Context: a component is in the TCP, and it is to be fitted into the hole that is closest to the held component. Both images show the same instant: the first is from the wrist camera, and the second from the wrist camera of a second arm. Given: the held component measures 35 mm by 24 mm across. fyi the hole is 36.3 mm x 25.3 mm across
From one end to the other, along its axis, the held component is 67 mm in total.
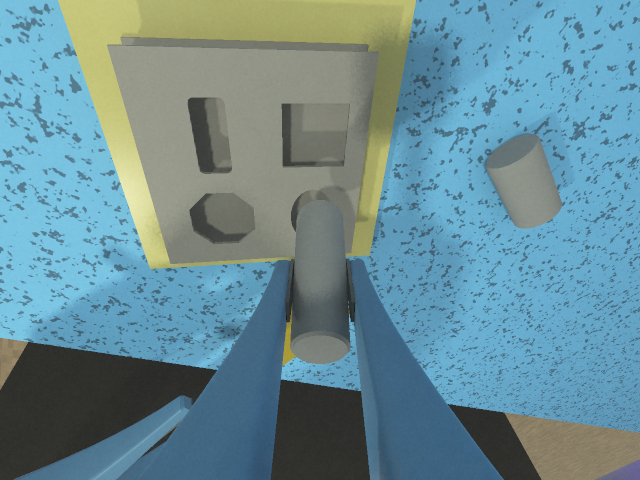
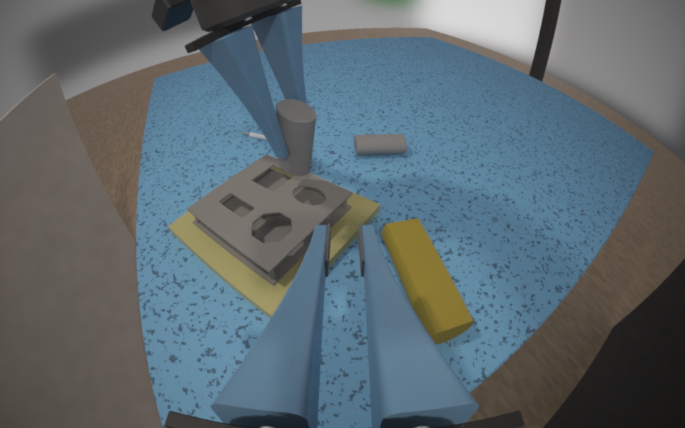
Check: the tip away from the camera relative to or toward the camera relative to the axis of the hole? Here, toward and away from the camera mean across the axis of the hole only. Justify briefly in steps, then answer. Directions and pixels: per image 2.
Image 2: tip at (293, 164), hole at (308, 195)
Image 1: tip at (320, 221), hole at (311, 215)
Let g be the gap along the axis, d the offset away from image 2's camera, and s the offset to the right in image 2
s ≈ -11.7 mm
In image 2 it looks 29.3 mm out along the axis: 0.76 g + 0.65 d + 0.02 s = 29.3
In image 1 it looks 3.9 mm out along the axis: 0.58 g - 0.42 d + 0.7 s = 3.9
Solving: g = 29.1 mm, d = 11.4 mm
So: away
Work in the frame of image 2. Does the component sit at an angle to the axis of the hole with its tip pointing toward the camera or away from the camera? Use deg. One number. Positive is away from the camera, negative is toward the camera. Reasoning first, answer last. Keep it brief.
If it were straight, the component would be seen about 56° from end-on
It's seen about 40° from end-on
Its back end leans 56 - 40 = 16° toward the camera, so its tip points away from the camera
So: +16
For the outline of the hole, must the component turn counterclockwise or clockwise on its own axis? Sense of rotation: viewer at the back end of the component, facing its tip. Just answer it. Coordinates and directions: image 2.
clockwise
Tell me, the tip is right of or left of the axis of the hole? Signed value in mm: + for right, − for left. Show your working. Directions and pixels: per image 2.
Tip at (293, 164), hole at (308, 195)
Gap along the axis ≈ 29.1 mm
Pushed straight in, it lands at (296, 188)
Its miss has a component of 11.9 px left
Scale that way ≈ 1.02 px/mm
Offset = 11.9 / 1.02 = 11.7 mm
So: -11.7
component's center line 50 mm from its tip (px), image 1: (320, 311)
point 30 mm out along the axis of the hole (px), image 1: (318, 247)
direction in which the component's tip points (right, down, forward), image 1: [0.00, -0.80, 0.60]
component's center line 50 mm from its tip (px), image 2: (295, 125)
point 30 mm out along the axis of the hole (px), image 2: (307, 169)
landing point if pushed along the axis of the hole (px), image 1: (312, 192)
